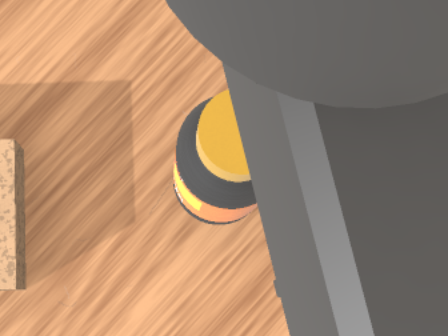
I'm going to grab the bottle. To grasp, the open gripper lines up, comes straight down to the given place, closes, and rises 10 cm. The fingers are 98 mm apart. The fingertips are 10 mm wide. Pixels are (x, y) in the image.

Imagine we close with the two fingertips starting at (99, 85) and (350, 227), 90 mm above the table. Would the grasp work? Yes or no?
Yes
